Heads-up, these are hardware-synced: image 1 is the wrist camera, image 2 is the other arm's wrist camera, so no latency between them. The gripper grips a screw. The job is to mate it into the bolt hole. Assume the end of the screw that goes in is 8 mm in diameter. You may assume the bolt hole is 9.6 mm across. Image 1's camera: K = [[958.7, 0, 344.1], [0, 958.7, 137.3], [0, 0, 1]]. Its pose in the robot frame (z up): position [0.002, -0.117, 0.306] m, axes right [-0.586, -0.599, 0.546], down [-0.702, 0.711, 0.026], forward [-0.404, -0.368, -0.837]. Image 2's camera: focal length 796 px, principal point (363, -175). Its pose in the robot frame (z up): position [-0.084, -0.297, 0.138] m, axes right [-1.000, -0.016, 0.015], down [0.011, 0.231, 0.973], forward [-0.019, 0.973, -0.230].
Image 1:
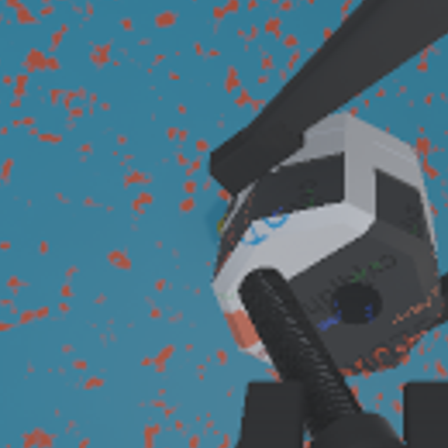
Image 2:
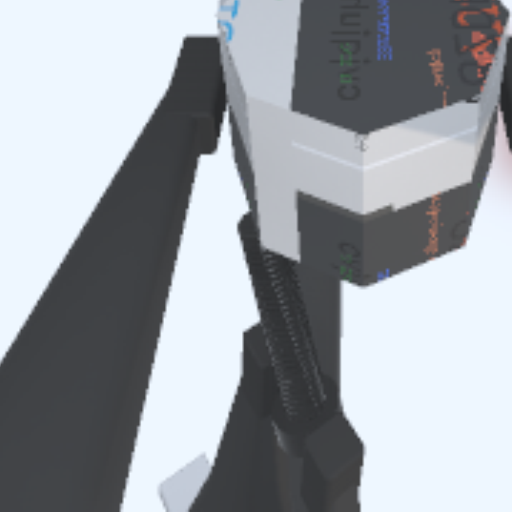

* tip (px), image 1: (261, 286)
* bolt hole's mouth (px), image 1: (355, 304)
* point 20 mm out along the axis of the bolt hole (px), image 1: (356, 386)
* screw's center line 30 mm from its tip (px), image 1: (329, 413)
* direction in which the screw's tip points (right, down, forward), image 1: [-0.38, -0.43, 0.82]
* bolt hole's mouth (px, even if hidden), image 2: (378, 192)
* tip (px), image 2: (259, 219)
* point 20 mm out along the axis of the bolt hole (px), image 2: (377, 267)
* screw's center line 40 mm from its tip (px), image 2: (308, 415)
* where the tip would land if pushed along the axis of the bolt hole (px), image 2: (254, 172)
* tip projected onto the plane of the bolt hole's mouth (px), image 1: (267, 240)

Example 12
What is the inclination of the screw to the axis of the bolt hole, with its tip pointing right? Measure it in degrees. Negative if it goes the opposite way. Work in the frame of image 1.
-22.3

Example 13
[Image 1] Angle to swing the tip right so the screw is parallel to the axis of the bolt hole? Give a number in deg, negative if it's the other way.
22.3

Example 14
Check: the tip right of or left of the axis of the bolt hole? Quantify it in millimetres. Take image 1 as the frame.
left, 16.0 mm

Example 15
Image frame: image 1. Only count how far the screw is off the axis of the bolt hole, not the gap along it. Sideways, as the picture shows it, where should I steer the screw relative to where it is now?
Further right

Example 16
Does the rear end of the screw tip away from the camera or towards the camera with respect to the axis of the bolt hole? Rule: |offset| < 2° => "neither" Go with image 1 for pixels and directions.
towards

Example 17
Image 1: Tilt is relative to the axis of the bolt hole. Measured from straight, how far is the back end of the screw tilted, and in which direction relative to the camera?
3.8°, toward the camera

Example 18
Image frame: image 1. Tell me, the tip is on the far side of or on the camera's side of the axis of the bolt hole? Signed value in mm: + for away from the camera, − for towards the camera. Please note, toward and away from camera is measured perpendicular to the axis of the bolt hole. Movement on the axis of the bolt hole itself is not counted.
-12.9

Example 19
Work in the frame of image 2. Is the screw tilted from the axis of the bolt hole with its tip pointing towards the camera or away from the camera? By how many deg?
away, 20.5°

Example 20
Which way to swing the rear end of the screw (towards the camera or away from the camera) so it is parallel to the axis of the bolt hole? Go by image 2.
away

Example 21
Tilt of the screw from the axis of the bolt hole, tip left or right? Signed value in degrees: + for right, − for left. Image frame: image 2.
-9.8

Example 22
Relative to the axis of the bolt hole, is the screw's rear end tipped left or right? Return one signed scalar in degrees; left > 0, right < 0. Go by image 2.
-9.8
